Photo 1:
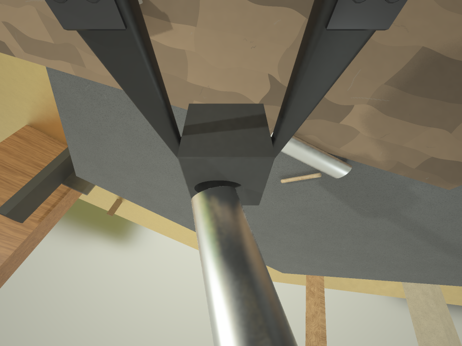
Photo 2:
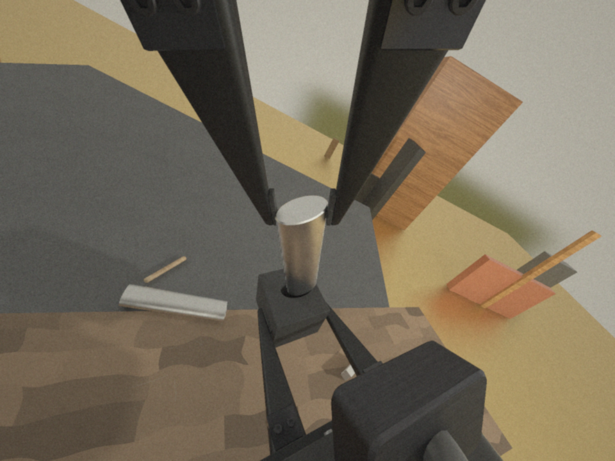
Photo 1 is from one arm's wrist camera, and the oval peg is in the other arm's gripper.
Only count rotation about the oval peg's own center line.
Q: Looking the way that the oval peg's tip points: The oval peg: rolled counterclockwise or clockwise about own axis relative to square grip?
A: counterclockwise
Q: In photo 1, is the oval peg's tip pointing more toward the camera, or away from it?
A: away
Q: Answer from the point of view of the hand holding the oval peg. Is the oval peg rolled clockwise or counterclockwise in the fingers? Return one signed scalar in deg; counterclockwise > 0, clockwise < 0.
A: 25
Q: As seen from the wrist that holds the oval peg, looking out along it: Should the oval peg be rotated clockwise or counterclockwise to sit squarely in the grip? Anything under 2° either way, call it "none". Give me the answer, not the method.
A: clockwise
